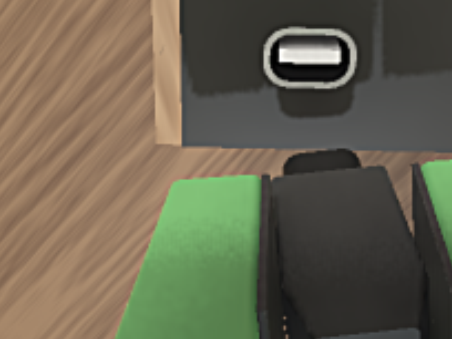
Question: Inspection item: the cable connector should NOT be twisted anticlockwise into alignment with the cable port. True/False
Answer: True

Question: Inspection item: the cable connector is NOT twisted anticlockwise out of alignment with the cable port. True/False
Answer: False

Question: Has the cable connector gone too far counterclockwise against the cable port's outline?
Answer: Yes

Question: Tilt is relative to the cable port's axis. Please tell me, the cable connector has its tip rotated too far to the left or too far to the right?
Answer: Too far to the left.

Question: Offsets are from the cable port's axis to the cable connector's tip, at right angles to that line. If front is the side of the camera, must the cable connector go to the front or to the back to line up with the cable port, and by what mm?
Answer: To the front, 12 mm.

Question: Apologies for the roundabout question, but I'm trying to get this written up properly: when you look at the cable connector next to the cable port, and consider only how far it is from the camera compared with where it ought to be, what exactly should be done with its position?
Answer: Move it closer to the camera
